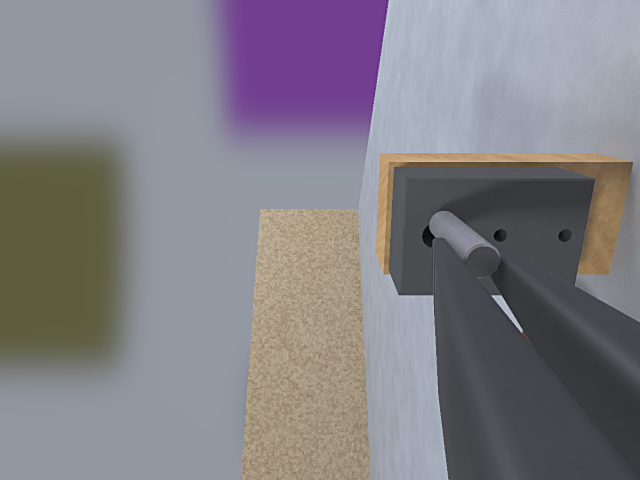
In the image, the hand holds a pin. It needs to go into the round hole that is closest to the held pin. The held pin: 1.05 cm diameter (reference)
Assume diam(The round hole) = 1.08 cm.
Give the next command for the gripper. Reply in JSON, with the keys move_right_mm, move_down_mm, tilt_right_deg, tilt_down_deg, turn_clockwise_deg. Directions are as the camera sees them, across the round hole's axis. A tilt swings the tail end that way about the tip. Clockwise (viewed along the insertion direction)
{"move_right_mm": -0.4, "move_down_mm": 6.8, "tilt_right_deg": 1, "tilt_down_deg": 2, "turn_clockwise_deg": 0}
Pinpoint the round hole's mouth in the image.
(435, 235)
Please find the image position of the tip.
(442, 224)
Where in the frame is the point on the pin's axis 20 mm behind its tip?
(457, 238)
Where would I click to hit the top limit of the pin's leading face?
(443, 212)
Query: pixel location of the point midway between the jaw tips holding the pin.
(459, 244)
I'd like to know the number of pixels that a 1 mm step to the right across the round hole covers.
2.5
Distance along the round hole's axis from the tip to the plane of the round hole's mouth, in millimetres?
7.1 mm
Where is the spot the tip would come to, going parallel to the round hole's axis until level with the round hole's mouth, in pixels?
(438, 219)
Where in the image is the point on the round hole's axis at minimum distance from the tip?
(440, 241)
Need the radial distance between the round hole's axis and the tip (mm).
6.8
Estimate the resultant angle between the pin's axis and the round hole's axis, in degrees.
2
